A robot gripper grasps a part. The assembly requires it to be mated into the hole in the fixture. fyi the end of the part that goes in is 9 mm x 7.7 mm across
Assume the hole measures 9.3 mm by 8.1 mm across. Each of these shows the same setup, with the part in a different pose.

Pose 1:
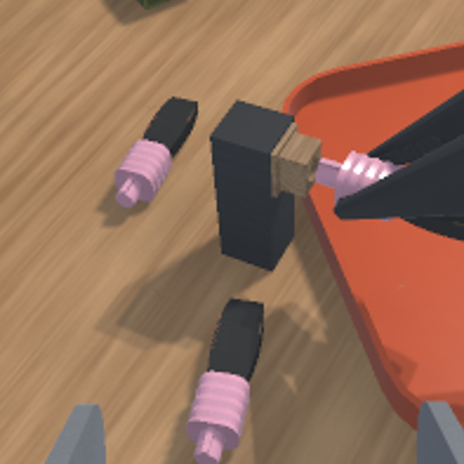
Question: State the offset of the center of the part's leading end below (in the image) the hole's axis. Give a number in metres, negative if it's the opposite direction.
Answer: 0.0000

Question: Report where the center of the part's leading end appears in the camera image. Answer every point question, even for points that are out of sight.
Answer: [319, 170]

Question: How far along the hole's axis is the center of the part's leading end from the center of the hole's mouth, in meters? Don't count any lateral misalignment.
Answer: 0.0019 m

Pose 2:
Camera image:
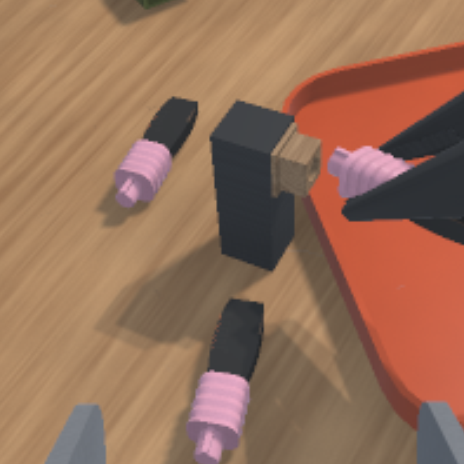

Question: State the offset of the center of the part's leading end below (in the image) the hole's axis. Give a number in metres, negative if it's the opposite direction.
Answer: -0.0040

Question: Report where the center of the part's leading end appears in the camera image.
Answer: [334, 162]

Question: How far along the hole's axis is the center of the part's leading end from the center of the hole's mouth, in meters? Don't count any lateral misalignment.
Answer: 0.0064 m

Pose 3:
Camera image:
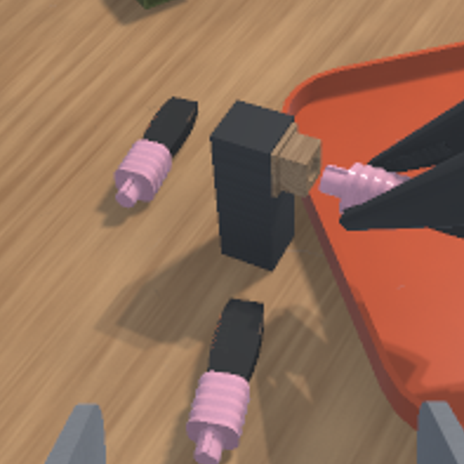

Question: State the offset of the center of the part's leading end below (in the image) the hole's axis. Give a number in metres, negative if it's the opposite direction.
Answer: +0.0024

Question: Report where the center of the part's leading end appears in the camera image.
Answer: [323, 180]

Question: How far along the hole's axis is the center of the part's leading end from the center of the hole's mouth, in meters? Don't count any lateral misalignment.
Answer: 0.0042 m
